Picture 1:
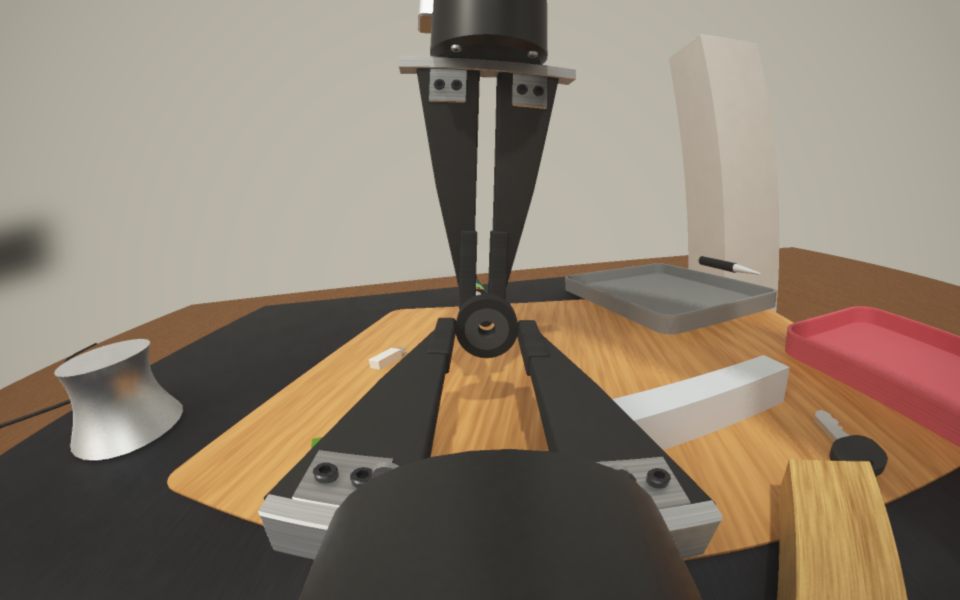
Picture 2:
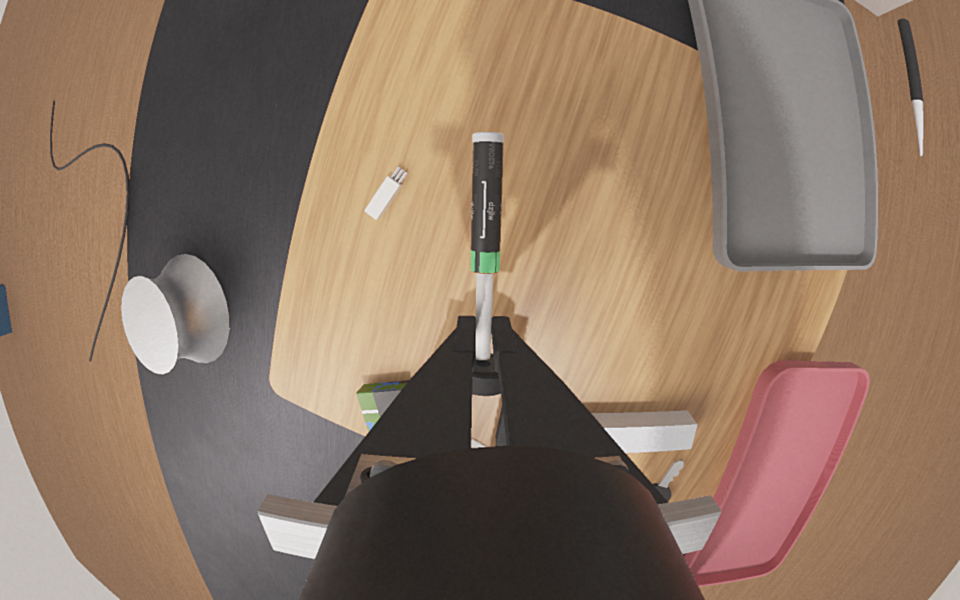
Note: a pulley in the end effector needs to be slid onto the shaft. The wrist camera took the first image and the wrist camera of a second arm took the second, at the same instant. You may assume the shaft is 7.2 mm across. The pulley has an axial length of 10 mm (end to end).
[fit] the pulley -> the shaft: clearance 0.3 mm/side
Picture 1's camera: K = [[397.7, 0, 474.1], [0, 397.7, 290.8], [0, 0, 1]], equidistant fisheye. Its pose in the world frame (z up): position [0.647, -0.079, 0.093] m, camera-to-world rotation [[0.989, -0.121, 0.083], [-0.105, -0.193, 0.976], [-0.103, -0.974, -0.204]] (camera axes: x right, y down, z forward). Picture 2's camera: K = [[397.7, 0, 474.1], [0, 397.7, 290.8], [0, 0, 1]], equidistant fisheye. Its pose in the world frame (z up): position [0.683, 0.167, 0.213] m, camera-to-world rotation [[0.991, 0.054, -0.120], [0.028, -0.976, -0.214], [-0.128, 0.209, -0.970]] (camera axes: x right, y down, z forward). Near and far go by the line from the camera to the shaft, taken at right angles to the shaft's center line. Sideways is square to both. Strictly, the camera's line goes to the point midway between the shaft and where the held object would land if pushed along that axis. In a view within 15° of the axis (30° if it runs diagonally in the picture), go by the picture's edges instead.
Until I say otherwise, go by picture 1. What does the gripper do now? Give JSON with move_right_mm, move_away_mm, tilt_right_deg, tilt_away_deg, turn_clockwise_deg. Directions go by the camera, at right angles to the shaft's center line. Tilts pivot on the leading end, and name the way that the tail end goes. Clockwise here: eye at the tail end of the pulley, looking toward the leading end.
{"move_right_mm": 0.0, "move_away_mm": -0.1, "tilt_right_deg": 7, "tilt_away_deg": 2, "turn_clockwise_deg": 0}
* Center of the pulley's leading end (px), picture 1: (486, 322)
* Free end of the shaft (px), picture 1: (485, 319)
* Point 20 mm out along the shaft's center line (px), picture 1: (492, 334)
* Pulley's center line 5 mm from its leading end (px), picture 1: (486, 325)
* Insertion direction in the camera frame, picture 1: [-0.11, -0.24, 0.96]
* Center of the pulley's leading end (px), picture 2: (482, 362)
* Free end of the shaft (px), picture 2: (482, 356)
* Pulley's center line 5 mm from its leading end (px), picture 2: (480, 372)
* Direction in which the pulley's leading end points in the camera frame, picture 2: [0.15, -0.95, -0.28]
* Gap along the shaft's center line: 3.1 mm
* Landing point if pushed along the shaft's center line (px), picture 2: (482, 356)
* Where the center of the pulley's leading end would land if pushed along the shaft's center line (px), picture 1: (485, 320)
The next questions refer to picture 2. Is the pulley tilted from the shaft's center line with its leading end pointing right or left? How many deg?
Right, 7°
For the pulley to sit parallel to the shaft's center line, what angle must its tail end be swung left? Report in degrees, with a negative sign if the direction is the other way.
-7
